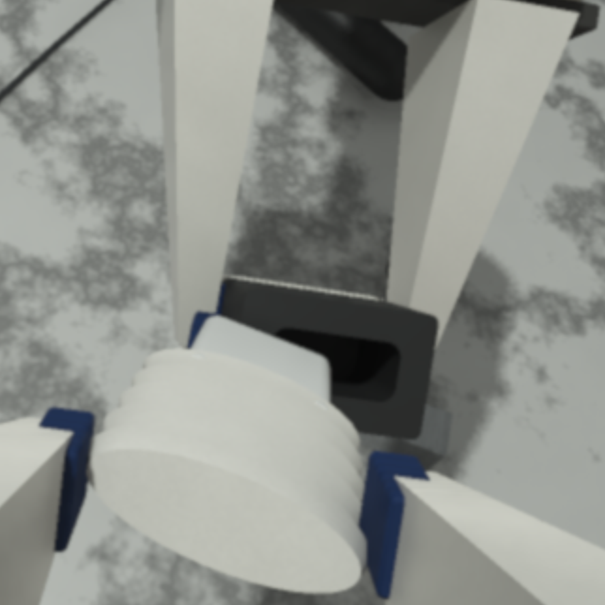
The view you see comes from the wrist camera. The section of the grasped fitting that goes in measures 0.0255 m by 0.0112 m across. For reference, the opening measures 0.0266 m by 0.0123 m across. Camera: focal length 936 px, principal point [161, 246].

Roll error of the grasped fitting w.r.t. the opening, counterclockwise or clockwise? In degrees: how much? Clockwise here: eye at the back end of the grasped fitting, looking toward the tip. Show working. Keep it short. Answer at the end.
Across its tip, its midline runs from [202, 337] to [319, 383]
Matched to the opening, that would run from [199, 348] to [323, 372]
So it's rolled about 11° clockwise
Answer: clockwise, 11°
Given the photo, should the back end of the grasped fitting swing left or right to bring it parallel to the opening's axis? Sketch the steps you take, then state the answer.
Tip at [260, 360]
50 mm back along its center line: [237, 455]
If it were straight, that would be at [331, 418]
The difference has a component of 90.3 px left
At about 6.94 px/mm, that's 90.3 / 6.94 = 13.0 mm
Its back end leans asin(13.0 / 50) = 15° that way, so its tip points right
Answer: right
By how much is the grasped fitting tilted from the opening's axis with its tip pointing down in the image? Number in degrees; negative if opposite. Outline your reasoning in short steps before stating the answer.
Tip at [260, 360]
50 mm back along its center line: [237, 455]
If it were straight, that would be at [331, 418]
The difference has a component of 39.2 px down in the image
At about 6.99 px/mm, that's 39.2 / 6.99 = 5.6 mm
Its back end leans asin(5.6 / 50) = 6° that way, so its tip points up in the image
Answer: -6
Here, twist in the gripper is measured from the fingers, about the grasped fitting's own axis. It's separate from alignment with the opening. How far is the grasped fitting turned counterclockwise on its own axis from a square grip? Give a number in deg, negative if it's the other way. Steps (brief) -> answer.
Across its tip, its midline runs from [202, 337] to [319, 383]
Square in the fingers, that would run from [199, 350] to [323, 370]
So it's rolled about 13° clockwise
Answer: -13
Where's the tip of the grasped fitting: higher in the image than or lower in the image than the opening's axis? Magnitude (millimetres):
higher, 1.7 mm
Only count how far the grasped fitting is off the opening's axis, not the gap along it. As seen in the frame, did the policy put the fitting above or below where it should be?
Above
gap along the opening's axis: 3.3 mm
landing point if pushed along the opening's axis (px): [257, 357]
